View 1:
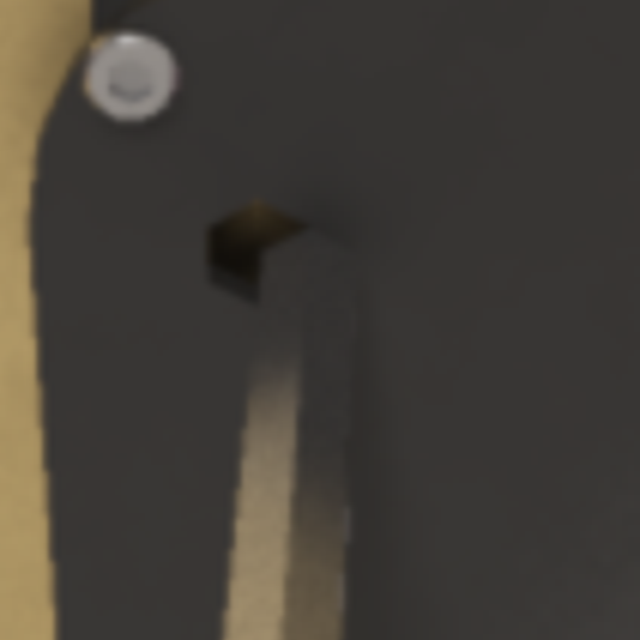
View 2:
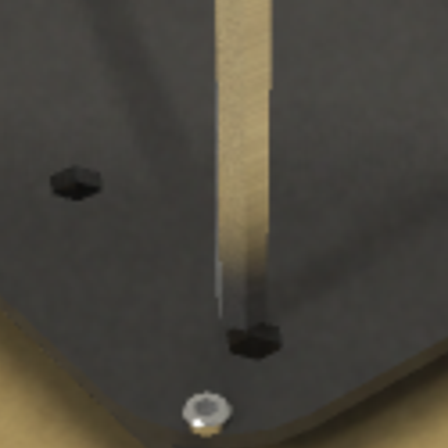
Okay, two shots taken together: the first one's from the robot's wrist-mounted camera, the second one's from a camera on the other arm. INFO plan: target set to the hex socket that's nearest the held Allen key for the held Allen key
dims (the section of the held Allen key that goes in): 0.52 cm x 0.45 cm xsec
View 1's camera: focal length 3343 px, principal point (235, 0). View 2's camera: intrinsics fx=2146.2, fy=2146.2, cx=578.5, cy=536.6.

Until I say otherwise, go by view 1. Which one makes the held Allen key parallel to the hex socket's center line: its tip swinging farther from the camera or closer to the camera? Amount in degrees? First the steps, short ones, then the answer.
Tip at (310, 273)
20 mm back along its center line: (294, 494)
If it were straight, that would be at (307, 487)
The difference has a component of 7.9 px farther from the camera
At about 20.32 px/mm, that's 7.9 / 20.32 = 0.4 mm
Its rear end leans asin(0.4 / 20) = 1° that way, so its tip points closer to the camera
So: 1° farther
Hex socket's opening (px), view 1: (259, 254)
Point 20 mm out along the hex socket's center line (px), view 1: (249, 464)
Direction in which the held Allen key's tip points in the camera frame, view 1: [0.05, -0.40, 0.92]
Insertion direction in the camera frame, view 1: [0.03, -0.38, 0.92]
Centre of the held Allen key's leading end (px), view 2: (242, 314)
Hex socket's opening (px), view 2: (254, 339)
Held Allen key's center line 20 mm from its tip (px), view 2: (242, 152)
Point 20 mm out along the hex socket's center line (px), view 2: (248, 177)
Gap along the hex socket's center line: 1.3 mm
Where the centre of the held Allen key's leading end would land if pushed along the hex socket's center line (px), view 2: (242, 324)
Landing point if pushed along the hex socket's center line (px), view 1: (310, 261)

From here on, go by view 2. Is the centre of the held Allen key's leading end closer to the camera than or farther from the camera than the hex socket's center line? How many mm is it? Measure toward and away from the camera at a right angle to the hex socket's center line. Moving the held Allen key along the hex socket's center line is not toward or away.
2.3 mm farther

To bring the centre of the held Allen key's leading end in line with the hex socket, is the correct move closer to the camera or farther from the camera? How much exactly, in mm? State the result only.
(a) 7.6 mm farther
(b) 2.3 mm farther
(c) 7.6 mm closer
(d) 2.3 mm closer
d

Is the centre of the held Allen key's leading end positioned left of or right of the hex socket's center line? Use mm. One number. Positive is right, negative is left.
-1.1

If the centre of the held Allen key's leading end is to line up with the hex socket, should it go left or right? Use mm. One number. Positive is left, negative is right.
-1.1
